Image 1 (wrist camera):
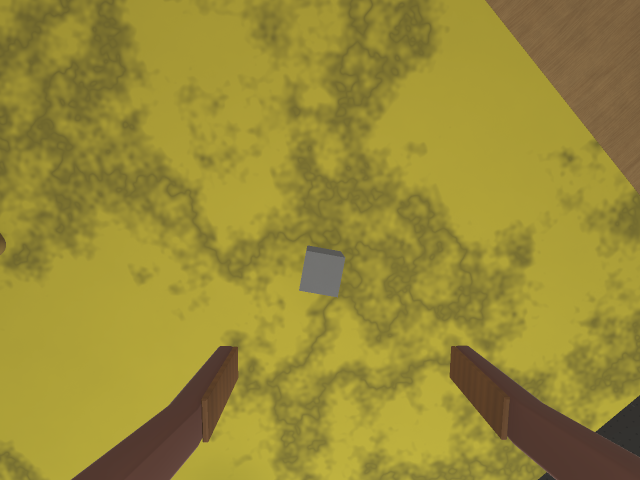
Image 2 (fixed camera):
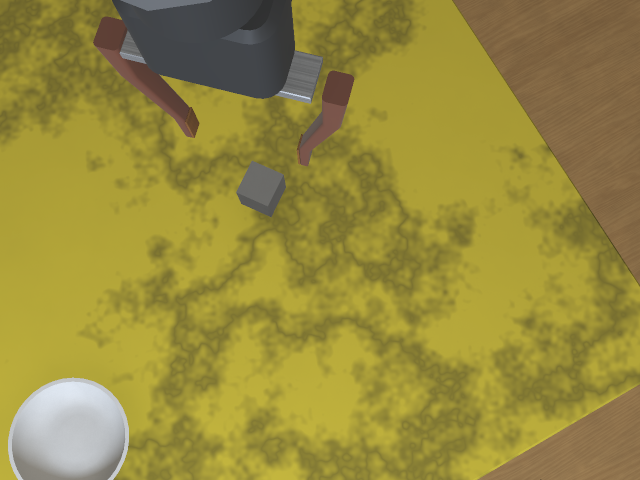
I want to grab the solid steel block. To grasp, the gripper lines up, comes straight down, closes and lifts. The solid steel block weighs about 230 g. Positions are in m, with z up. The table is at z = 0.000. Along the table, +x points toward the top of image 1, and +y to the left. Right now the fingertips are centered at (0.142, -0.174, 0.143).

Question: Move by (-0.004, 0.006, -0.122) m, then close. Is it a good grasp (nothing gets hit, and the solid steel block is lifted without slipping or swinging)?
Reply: Yes.

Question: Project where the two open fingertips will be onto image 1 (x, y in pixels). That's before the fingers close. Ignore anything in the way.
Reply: (274, 282) and (365, 283)

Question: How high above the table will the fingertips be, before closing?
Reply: 0.021 m
